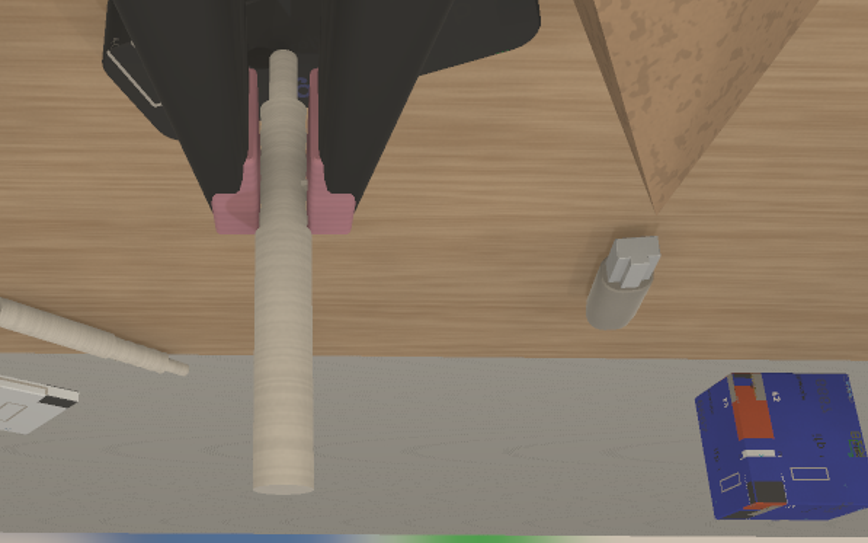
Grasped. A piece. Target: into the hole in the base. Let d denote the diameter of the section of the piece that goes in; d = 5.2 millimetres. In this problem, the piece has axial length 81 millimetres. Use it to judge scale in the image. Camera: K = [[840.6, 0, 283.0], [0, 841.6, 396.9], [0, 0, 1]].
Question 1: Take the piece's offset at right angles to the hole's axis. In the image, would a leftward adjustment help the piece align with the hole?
Yes
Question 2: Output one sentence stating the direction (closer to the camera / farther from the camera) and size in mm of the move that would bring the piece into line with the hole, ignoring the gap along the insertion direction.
Move it 2.2 mm farther from the camera.
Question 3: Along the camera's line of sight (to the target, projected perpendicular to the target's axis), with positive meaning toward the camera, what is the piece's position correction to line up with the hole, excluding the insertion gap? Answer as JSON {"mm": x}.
{"mm": -2.2}
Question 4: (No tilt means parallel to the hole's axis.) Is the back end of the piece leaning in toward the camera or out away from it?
away
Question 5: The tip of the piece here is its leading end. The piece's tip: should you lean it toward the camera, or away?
away
